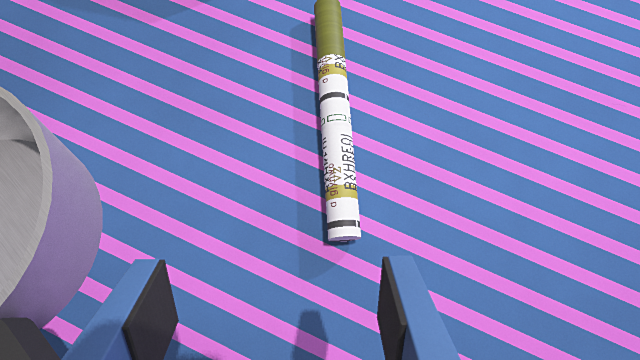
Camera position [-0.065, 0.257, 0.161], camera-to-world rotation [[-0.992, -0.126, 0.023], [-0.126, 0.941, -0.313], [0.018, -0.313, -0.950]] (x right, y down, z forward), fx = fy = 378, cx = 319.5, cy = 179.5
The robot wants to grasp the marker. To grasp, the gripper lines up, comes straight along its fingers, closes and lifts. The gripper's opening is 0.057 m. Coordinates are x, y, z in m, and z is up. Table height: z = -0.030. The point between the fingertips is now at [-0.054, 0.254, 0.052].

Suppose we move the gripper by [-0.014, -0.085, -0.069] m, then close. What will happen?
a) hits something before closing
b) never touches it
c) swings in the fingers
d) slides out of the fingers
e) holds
e

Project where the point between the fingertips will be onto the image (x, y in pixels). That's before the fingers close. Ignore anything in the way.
[340, 129]

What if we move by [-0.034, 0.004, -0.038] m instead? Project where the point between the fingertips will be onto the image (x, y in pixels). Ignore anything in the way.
[376, 318]

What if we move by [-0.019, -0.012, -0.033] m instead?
[342, 267]

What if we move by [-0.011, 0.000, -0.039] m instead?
[315, 297]

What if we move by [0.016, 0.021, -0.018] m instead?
[219, 355]
